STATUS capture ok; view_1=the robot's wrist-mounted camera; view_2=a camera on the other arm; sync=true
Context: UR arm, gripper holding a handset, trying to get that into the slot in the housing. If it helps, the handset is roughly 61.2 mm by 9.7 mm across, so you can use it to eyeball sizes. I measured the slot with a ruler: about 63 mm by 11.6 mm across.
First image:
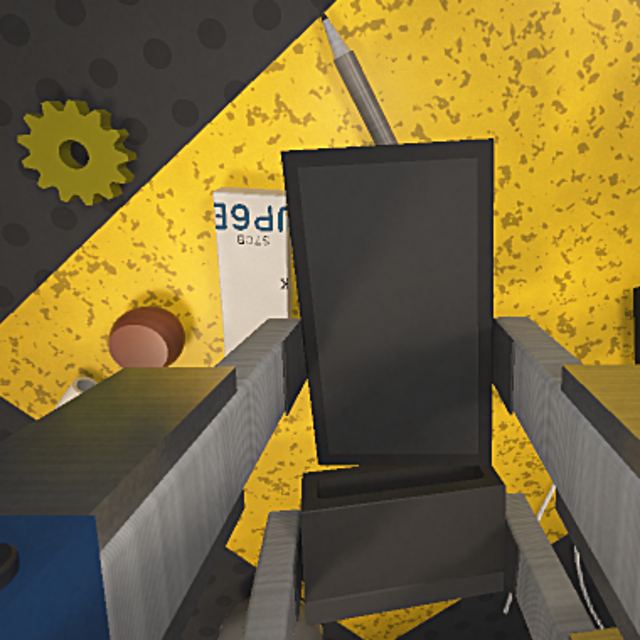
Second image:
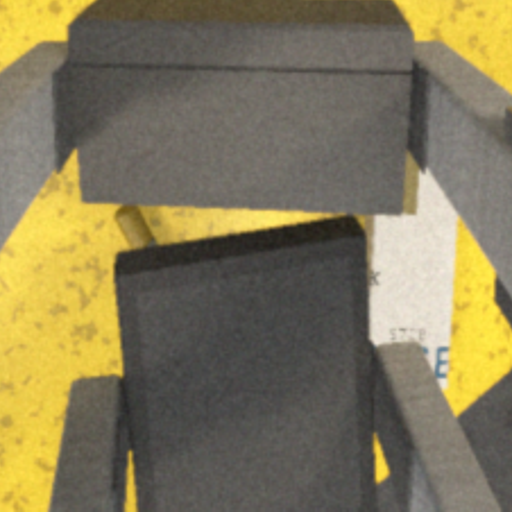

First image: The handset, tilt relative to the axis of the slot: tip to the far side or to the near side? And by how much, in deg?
Far side, 7°
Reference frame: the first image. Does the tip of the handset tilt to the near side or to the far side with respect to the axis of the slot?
Far side
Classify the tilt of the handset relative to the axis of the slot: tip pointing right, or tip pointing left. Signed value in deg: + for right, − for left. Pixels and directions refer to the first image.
2
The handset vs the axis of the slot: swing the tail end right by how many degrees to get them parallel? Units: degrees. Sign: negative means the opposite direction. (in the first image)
2
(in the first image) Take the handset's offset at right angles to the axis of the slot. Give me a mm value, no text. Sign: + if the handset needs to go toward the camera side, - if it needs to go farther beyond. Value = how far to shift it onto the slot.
-5.9
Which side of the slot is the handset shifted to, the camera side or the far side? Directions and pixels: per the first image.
The camera side, 5.9 mm.
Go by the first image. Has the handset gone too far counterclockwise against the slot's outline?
No
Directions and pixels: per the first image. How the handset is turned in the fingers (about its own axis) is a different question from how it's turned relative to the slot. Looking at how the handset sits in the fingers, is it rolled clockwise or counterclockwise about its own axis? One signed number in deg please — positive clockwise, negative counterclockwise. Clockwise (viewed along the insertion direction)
3
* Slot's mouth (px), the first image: (401, 478)
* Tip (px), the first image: (403, 456)
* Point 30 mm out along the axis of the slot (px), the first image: (400, 403)
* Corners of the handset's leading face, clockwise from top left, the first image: (323, 447), (488, 446), (492, 465), (316, 465)
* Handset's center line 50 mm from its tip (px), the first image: (396, 326)
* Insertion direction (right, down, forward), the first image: [0.01, 0.99, 0.15]
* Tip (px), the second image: (241, 242)
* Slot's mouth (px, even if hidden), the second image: (241, 181)
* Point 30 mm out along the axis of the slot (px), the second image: (242, 283)
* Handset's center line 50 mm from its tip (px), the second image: (254, 425)
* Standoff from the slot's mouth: 0.0128 m
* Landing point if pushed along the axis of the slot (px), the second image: (241, 196)
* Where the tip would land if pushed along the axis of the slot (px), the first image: (404, 488)
